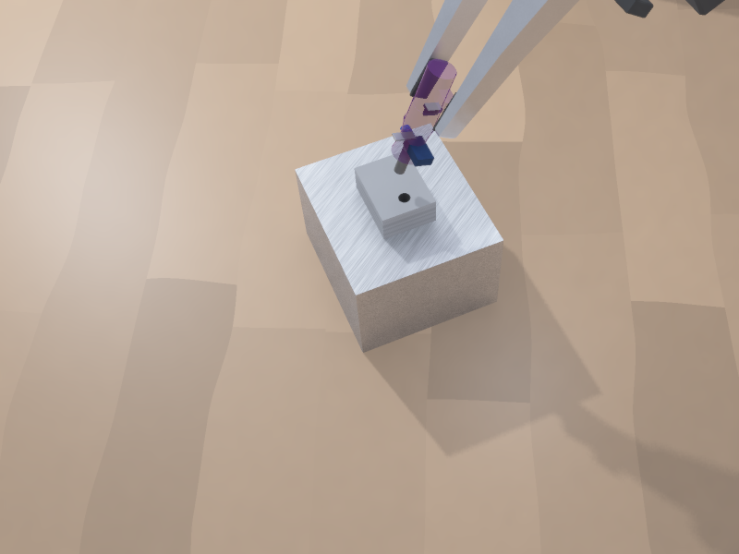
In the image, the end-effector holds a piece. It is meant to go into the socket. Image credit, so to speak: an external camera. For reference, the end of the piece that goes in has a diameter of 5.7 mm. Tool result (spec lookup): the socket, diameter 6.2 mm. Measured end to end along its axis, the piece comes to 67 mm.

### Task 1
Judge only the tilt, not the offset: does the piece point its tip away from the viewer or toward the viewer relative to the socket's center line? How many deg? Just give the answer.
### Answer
4 deg toward

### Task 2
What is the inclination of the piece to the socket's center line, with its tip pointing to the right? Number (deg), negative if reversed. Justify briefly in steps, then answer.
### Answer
Tip at [399, 170]
50 mm back along its center line: [430, 97]
If it were straight, that would be at [396, 100]
The difference has a component of 34.5 px to the right
At about 2.14 px/mm, that's 34.5 / 2.14 = 16.1 mm
Its top leans asin(16.1 / 50) = 19° that way, so its tip points to the left
So: -19

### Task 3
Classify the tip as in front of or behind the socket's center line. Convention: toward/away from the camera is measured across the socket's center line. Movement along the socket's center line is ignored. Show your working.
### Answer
Tip at [399, 170], socket at [404, 197]
Gap along the axis ≈ 11.2 mm
Pushed straight in, it lands at [399, 184]
Its miss has a component of 13.1 px away from the viewer
Scale that way ≈ 1.49 px/mm
Offset = 13.1 / 1.49 = 8.8 mm
So: behind

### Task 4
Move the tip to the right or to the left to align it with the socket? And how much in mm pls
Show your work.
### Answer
Tip at [399, 170], socket at [404, 197]
Gap along the axis ≈ 11.2 mm
Pushed straight in, it lands at [399, 184]
Its miss has a component of 4.0 px to the left
Scale that way ≈ 1.93 px/mm
Offset = 4.0 / 1.93 = 2.1 mm
So: 2.1 mm right
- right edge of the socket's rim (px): [410, 197]
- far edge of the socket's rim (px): [404, 193]
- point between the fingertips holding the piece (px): [429, 113]
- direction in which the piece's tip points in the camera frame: [-0.27, 0.60, 0.75]
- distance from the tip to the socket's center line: 9.0 mm
